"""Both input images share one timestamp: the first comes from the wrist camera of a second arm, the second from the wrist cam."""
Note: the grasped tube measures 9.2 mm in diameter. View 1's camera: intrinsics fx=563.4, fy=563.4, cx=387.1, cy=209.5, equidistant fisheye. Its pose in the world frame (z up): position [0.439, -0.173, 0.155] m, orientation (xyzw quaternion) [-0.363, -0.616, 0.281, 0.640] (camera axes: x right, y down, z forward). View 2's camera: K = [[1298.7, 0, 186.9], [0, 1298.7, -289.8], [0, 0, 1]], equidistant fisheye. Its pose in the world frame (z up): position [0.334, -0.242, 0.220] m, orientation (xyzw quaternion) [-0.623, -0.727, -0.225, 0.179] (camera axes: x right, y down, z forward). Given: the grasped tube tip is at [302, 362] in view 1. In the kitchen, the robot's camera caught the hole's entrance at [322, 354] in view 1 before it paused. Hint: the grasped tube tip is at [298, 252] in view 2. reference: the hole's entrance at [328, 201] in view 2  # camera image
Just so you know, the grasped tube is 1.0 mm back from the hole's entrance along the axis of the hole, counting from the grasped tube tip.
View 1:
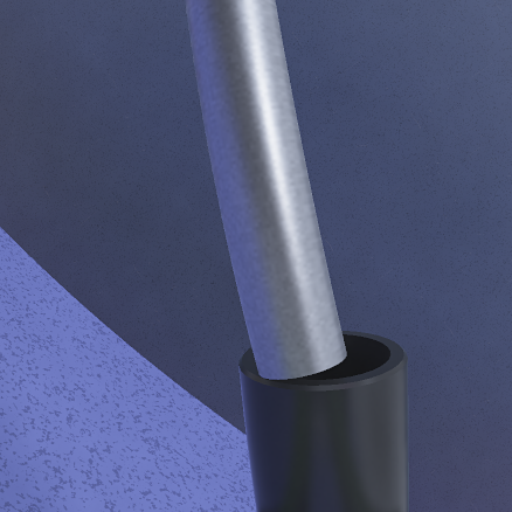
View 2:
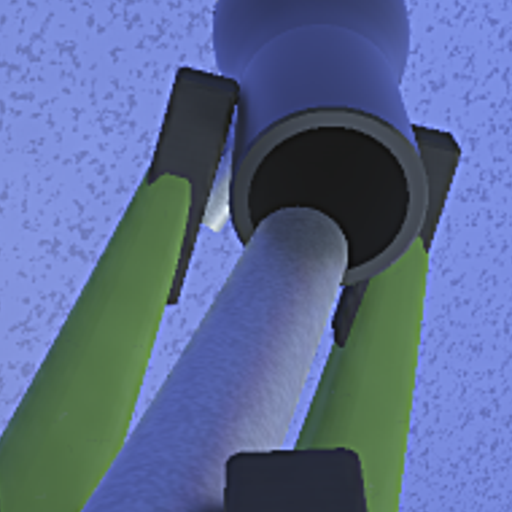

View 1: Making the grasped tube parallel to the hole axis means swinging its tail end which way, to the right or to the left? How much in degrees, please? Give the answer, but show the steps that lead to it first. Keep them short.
Tip at [302, 362]
30 mm back along its center line: [241, 72]
If it were straight, that would be at [292, 62]
The difference has a component of 51.9 px to the left
At about 10.06 px/mm, that's 51.9 / 10.06 = 5.2 mm
Its tail end leans asin(5.2 / 30) = 10° that way, so its tip points to the right
So: 10° right
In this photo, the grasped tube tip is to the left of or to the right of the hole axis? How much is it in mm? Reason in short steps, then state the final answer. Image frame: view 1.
Tip at [302, 362], hole at [322, 354]
Gap along the axis ≈ 1.0 mm
Pushed straight in, it lands at [303, 372]
Its miss has a component of 20.6 px to the left
Scale that way ≈ 9.35 px/mm
Offset = 20.6 / 9.35 = 2.2 mm
So: 2.2 mm left
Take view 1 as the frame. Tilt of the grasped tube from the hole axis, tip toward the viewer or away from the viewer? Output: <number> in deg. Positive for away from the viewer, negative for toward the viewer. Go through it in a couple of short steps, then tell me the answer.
If it were straight, the grasped tube would be seen about 70° from end-on
It's seen about 74° from end-on
Its tail end leans 74 - 70 = 4° away from the viewer, so its tip points toward the viewer
So: -4
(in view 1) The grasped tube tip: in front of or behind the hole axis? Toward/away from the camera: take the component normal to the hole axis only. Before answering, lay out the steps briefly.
View 1: tip at [302, 362], hole at [322, 354]
View 2: tip at [298, 252], hole at [328, 201]
Let g be the gap along the axis, d the offset away from view 1's camera, and s the offset to the right in view 1
s ≈ -2.2 mm
In view 1 it looks -0.8 mm out along the axis: 0.94 g + 0.34 d + 0.01 s = -0.8
In view 2 it looks 4.6 mm out along the axis: 0.38 g - 0.9 d + 0.2 s = 4.6
Solving: g = 1.0 mm, d = -5.2 mm
So: In front
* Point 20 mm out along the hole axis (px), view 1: [315, 173]
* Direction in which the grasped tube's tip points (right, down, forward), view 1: [0.20, 0.98, 0.04]
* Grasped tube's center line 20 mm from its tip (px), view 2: [261, 332]
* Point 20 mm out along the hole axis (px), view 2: [338, 293]
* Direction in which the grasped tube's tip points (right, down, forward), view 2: [0.23, 0.08, 0.97]
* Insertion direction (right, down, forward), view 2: [0.07, -0.01, 1.00]
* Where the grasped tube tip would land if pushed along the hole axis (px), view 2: [298, 248]
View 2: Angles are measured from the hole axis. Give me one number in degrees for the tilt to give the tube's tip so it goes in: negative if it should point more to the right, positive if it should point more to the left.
+9°
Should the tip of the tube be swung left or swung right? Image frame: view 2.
It should be swung left.
